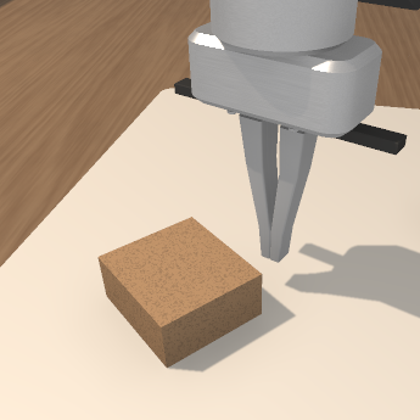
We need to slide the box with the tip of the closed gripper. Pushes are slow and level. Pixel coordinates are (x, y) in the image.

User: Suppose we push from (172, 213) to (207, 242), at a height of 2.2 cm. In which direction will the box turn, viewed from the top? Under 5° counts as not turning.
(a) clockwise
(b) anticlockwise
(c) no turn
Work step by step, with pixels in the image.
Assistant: In the image, it goes mostly right.
The center of mass is at (180, 285). Projected to the push's height, it's at (179, 276).
The push's line passes above the center of mass.
Pushing right, above the center of mass, turns it clockwise.
Answer: a
